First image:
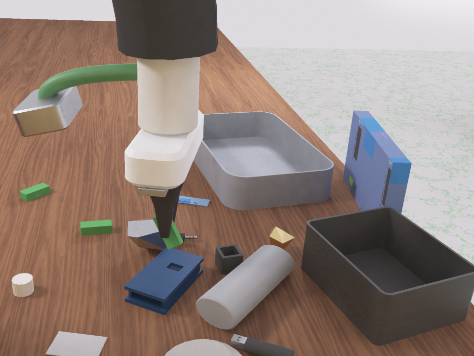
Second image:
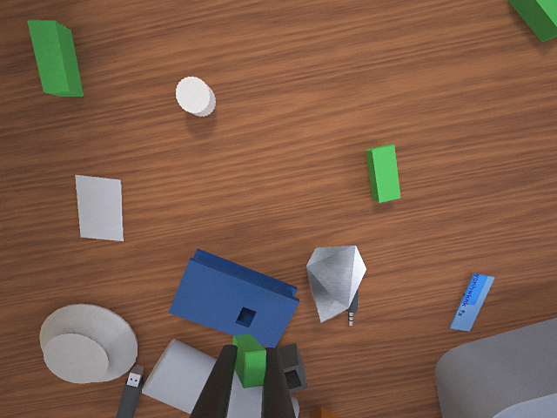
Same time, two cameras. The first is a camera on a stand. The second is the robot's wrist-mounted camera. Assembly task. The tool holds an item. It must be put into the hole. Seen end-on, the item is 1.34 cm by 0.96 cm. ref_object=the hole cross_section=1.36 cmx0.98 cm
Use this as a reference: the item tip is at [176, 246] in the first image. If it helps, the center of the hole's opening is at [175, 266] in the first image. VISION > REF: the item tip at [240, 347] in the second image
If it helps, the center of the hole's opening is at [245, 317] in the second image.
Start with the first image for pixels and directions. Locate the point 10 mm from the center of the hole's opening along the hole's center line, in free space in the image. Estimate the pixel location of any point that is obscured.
[175, 258]

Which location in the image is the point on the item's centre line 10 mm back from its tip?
[171, 236]

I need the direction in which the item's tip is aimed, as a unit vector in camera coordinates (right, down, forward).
[0.43, 0.90, 0.08]

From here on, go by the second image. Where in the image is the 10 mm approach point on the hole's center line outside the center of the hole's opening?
[244, 328]

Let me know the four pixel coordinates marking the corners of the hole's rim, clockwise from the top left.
[242, 306], [256, 311], [248, 327], [235, 323]

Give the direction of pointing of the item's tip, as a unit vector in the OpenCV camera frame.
[-0.34, 0.26, 0.90]

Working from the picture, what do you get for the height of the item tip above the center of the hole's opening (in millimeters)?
23.4 mm

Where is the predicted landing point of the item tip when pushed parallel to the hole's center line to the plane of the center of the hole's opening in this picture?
[245, 318]

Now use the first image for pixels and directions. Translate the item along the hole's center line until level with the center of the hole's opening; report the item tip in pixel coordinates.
[175, 267]

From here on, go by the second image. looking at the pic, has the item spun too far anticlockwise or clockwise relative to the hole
anticlockwise

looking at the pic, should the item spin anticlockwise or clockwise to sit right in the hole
clockwise

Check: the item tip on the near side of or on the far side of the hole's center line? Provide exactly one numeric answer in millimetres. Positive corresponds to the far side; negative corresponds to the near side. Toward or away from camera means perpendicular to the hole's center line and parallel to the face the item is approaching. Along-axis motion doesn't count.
0.7

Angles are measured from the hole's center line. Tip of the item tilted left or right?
Left

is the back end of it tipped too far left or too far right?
right

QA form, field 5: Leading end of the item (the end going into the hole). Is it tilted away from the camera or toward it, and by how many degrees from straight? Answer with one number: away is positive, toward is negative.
32°

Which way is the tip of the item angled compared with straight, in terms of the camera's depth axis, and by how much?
Away from the camera, 32°
